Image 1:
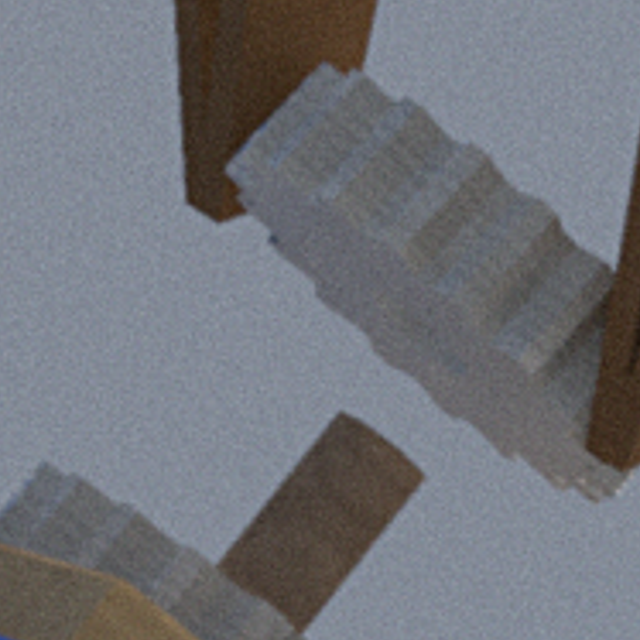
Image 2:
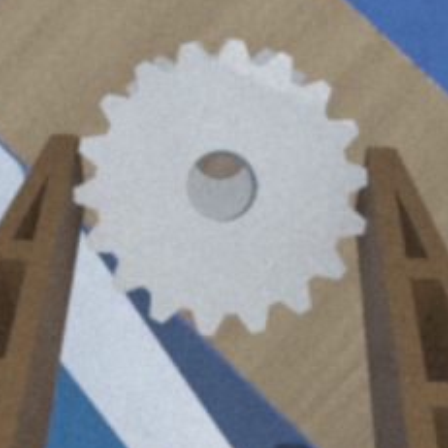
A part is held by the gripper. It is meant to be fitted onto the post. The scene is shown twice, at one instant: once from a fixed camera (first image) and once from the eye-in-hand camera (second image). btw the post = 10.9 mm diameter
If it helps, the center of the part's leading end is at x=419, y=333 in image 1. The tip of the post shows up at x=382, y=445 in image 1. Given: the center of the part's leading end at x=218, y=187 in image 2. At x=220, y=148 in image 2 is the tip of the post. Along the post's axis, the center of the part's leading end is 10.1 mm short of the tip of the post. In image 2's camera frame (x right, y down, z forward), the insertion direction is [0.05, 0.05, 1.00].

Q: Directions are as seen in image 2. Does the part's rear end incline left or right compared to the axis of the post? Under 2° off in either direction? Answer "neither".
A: right
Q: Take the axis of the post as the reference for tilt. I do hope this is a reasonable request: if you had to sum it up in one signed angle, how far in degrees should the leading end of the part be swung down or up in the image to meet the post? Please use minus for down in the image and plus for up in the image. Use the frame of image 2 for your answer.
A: +2.2°
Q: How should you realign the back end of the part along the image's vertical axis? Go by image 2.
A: Tilt it down
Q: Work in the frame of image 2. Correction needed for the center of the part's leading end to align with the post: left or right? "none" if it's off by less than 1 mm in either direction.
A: none
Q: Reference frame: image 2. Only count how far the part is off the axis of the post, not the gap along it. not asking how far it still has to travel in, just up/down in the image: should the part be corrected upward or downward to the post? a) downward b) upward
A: b
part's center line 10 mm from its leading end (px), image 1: x=486, y=259
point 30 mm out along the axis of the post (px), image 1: x=566, y=213
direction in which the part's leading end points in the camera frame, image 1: [-0.62, 0.73, -0.29]
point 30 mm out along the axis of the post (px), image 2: x=219, y=143
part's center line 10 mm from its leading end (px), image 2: x=221, y=186
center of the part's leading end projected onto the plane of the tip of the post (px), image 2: x=218, y=186
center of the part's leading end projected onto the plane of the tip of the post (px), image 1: x=355, y=412
